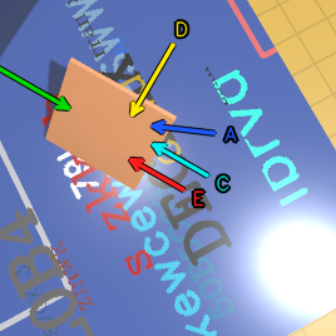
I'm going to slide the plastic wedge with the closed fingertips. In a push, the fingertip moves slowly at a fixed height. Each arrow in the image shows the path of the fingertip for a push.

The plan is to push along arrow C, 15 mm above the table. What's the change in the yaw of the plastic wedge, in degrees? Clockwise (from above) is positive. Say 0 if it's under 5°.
0
